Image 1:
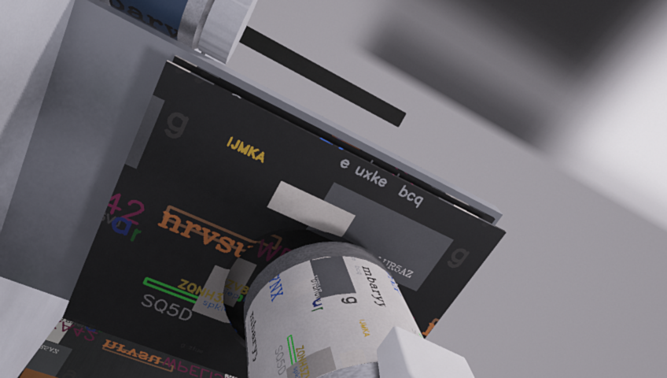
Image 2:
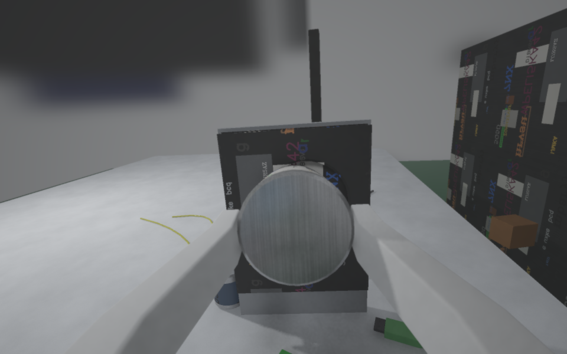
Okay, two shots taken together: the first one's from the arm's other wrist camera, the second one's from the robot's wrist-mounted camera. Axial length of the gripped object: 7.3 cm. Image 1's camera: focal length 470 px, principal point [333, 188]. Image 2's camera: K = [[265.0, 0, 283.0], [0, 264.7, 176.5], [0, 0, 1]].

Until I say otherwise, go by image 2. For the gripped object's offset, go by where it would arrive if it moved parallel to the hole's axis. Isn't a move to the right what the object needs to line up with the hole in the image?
Yes

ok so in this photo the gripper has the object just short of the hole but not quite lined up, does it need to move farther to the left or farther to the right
farther to the right

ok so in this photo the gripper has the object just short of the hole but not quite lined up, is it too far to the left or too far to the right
too far to the left

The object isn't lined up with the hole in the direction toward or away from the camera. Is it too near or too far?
Too near

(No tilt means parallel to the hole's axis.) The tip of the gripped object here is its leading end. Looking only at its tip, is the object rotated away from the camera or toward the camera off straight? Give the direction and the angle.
Away from the camera, 10°

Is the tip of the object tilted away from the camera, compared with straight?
Yes
